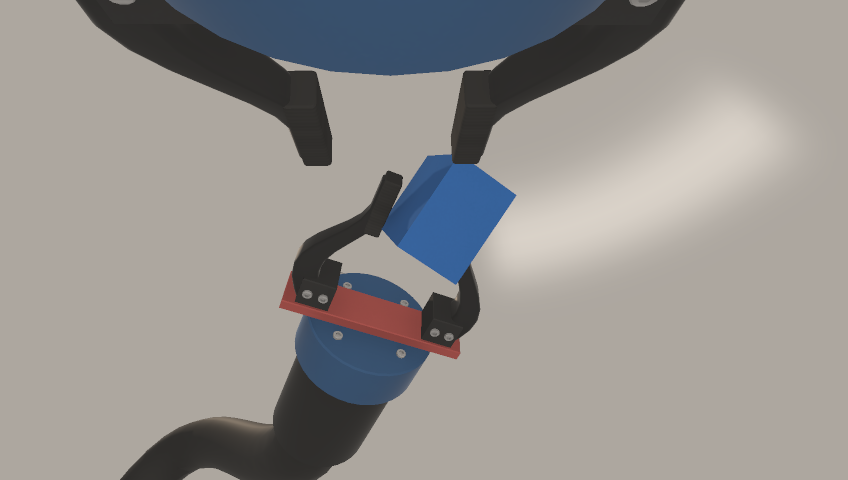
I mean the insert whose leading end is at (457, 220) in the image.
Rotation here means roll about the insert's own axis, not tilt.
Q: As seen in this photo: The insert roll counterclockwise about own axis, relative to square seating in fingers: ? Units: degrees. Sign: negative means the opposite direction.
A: -15

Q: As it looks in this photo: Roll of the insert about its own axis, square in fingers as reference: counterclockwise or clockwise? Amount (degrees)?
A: clockwise, 15°

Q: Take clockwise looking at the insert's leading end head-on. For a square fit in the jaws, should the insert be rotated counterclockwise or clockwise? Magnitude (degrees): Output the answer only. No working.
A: counterclockwise, 15°

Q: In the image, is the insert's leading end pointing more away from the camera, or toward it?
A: toward

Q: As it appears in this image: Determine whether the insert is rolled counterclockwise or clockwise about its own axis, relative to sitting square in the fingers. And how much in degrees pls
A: clockwise, 15°
